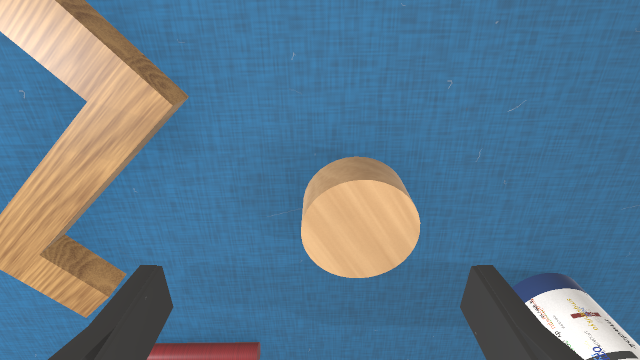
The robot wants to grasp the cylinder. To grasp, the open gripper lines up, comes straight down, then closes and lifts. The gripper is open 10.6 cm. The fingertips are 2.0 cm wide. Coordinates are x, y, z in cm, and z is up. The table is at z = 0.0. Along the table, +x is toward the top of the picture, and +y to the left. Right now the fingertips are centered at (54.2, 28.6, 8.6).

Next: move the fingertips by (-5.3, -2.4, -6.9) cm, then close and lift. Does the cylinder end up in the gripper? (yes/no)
no

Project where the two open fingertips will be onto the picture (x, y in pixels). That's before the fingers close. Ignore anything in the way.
(270, 268) and (439, 268)
